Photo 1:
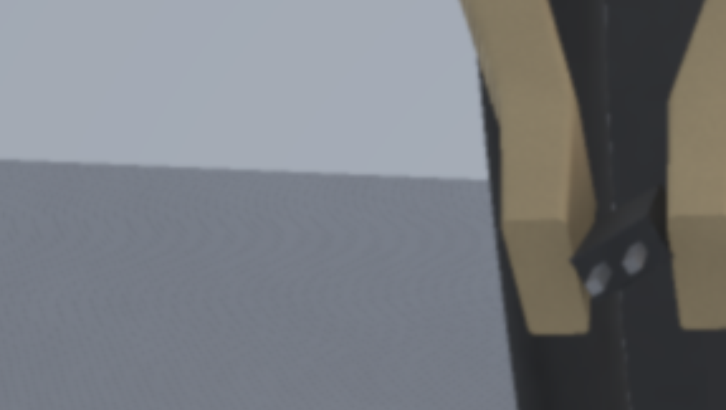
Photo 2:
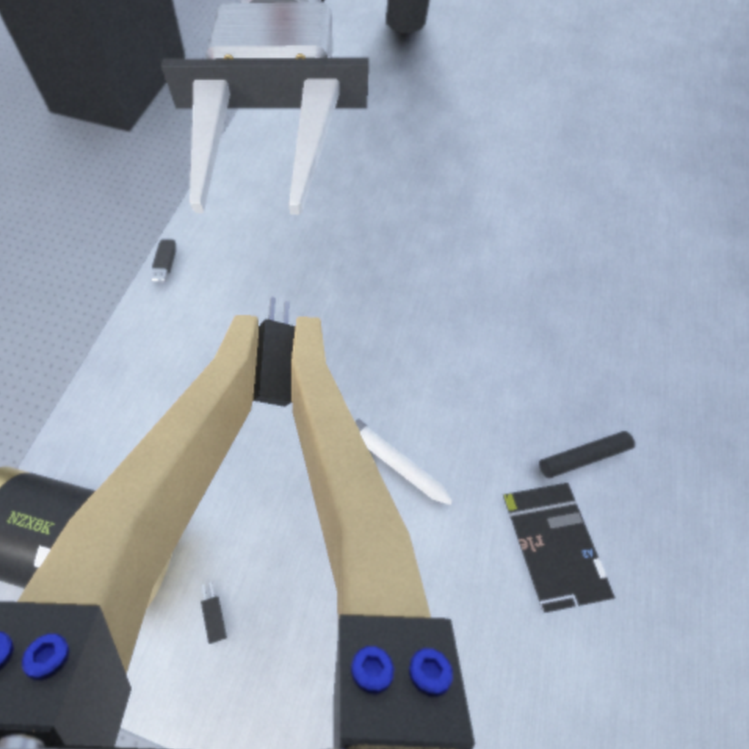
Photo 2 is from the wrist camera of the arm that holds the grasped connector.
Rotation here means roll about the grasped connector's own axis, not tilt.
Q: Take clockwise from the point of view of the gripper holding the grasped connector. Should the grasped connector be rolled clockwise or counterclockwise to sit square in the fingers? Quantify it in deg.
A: Counterclockwise, 28°
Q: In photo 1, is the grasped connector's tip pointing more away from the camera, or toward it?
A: Toward
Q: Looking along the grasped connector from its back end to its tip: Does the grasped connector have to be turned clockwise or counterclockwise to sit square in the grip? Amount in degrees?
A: Counterclockwise, 28°
